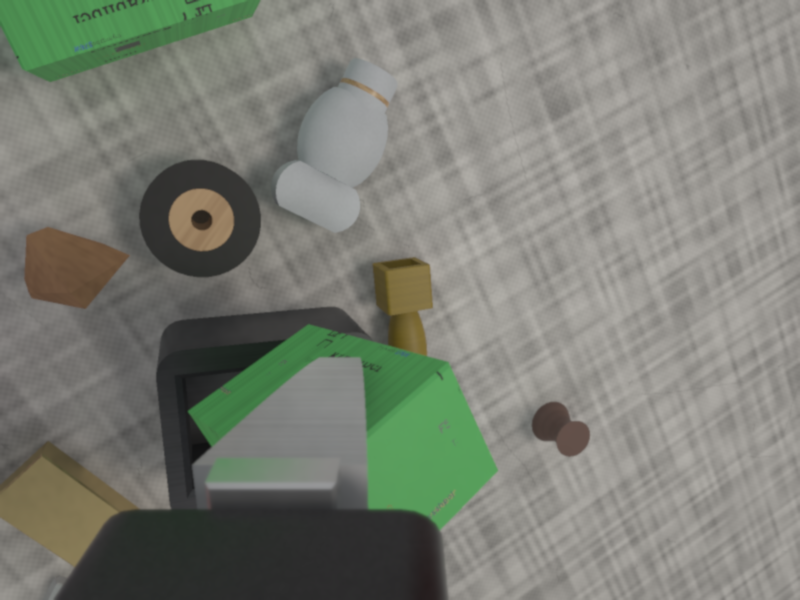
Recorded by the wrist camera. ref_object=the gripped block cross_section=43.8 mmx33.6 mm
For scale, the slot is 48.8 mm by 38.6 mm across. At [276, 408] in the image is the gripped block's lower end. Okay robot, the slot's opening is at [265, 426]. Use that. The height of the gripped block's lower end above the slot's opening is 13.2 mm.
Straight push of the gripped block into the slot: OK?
Not yet. Swing the gripped block's tail end 19° to the left, pivoting on its tip. Twist it 25° clockwise, as seen from its tail end. Move the gripped block 5.0 mm to the left and 10.5 mm further from the camera. Then slide it straight in.
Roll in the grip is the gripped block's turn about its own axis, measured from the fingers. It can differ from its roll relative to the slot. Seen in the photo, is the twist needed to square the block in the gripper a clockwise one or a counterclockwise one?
It's a clockwise twist.
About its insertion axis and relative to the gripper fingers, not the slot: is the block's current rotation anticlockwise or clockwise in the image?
anticlockwise
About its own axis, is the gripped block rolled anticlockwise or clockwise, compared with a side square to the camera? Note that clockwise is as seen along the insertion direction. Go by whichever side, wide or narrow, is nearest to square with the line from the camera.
clockwise
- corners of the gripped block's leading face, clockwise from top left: [191, 410], [306, 327], [349, 406], [245, 492]
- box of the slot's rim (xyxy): [181, 362, 339, 492]
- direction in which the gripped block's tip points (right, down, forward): [-0.58, -0.09, 0.81]
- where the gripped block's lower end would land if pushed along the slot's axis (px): [271, 393]
